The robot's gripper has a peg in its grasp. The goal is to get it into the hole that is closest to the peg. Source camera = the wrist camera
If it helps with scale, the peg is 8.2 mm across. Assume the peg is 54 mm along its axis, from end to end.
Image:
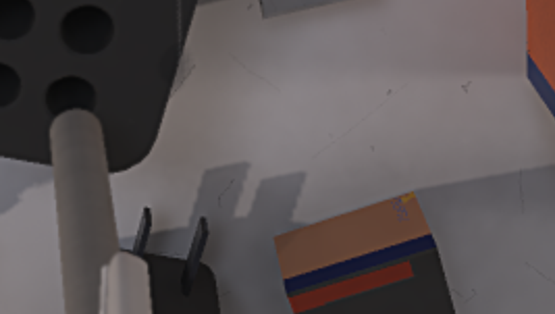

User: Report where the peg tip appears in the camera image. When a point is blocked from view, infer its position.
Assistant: (75, 129)

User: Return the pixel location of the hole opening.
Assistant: (71, 100)

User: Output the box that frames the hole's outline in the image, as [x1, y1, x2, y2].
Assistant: [45, 77, 96, 122]

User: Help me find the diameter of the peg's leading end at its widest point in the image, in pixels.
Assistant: 41 px

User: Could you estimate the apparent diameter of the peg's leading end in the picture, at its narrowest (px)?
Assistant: 35 px

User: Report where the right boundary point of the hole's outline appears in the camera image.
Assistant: (96, 101)

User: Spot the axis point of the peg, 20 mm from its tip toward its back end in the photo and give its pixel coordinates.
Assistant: (83, 198)

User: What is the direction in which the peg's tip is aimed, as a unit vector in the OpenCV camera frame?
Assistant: [-0.02, -0.63, 0.77]

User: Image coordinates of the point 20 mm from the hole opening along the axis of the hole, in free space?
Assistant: (67, 168)

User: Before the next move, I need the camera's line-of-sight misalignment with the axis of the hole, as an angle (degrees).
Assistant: 31°

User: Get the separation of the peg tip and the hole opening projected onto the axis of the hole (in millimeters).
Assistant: 11.6 mm

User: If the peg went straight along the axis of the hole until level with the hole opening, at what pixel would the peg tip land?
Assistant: (77, 91)

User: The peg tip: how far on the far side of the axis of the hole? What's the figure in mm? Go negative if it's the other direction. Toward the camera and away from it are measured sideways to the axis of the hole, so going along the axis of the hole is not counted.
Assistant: -1.8

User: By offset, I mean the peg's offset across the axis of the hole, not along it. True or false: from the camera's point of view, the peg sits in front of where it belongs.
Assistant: True

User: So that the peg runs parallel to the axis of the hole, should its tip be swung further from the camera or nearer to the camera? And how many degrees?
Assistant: nearer, 3°

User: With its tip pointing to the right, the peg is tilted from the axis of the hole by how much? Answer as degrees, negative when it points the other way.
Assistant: -5

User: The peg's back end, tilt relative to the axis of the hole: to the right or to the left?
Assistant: right
